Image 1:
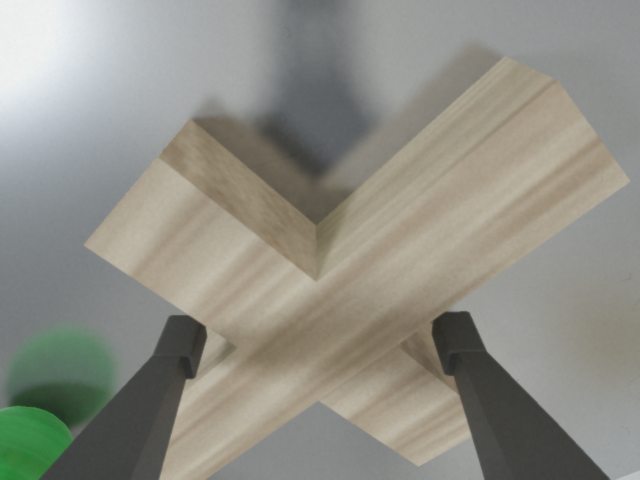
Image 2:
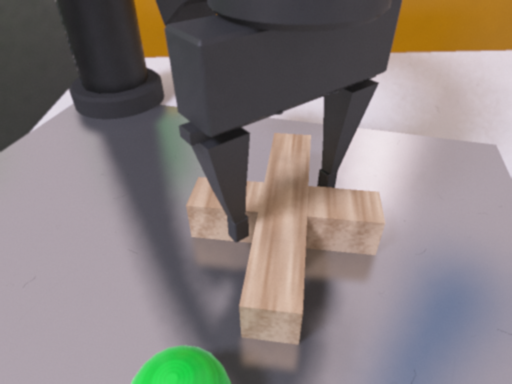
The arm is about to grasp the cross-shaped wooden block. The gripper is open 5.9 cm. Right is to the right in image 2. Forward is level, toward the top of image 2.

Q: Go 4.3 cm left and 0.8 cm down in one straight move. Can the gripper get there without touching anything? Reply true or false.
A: false
